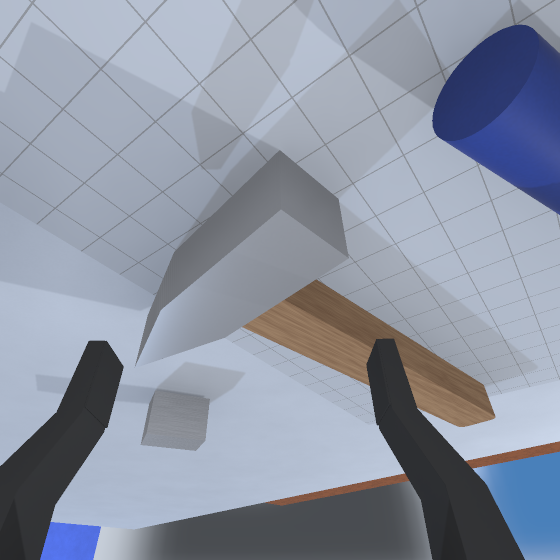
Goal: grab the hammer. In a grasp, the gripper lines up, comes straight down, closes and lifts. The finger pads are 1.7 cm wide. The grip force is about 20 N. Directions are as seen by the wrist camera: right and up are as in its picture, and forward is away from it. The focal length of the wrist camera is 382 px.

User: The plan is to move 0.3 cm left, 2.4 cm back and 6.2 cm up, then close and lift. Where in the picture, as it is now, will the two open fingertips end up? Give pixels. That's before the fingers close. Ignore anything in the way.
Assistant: [63, 136] and [380, 136]

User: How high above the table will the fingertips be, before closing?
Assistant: 0.6 cm

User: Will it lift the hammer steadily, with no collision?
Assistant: No
